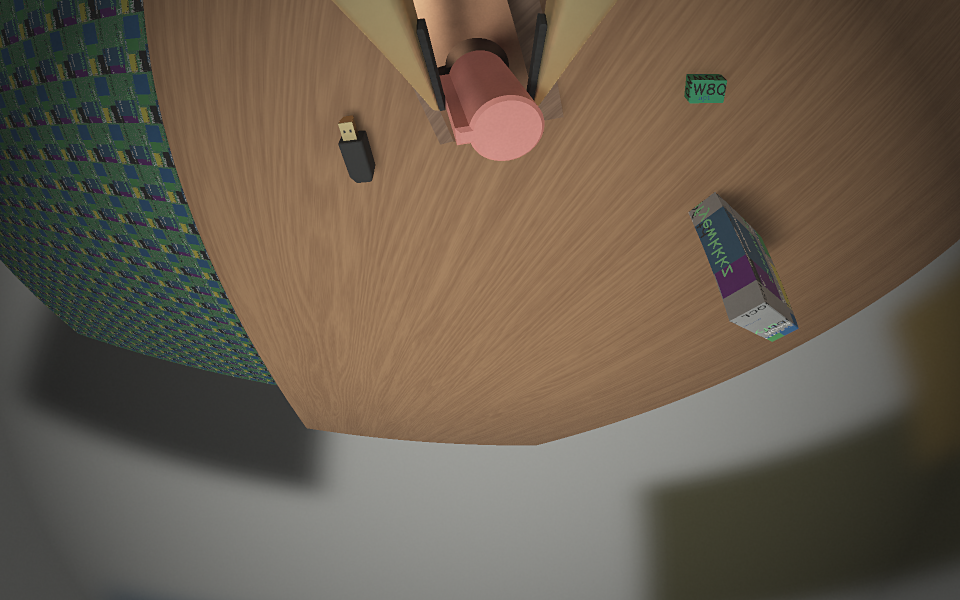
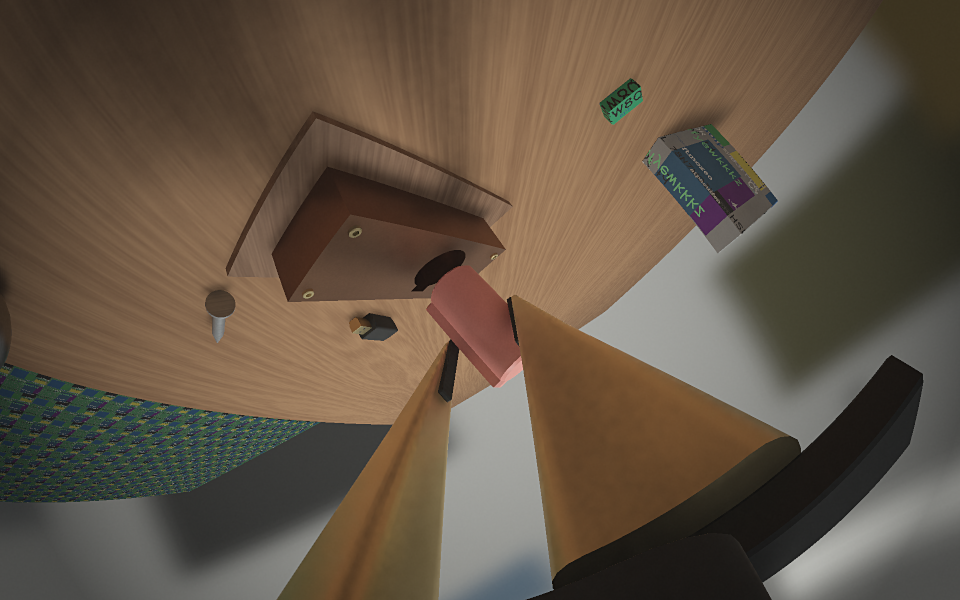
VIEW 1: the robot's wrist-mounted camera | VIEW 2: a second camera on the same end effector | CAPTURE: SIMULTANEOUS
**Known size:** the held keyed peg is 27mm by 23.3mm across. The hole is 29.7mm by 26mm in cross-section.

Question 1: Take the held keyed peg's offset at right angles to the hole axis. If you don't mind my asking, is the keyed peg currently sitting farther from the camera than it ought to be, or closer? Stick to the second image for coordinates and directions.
farther
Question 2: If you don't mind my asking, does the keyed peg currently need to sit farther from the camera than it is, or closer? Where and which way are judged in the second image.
closer
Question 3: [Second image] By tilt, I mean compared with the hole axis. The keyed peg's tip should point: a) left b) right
b
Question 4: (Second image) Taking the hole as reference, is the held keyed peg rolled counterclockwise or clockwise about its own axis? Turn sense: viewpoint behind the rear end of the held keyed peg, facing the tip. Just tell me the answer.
clockwise
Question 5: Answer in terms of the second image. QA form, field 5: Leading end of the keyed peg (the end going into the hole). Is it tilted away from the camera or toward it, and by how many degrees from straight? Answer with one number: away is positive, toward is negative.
5.8°
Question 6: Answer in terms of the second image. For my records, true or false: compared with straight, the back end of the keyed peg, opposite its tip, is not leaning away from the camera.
True
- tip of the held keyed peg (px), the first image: (477, 76)
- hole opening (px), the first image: (477, 65)
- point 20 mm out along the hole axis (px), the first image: (477, 86)
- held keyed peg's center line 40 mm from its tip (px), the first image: (502, 120)
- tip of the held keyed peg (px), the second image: (450, 283)
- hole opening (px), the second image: (440, 268)
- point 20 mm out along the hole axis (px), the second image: (463, 305)
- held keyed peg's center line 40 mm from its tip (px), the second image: (512, 350)
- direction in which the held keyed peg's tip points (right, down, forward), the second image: [-0.64, -0.68, 0.35]
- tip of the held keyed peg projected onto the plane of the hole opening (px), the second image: (441, 269)
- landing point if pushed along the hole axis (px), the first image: (477, 68)
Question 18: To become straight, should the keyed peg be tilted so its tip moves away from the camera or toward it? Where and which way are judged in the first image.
It should be tilted so its tip moves toward the camera.
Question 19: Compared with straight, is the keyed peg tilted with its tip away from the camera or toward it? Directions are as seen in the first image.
It's tilted with its tip away from the camera.
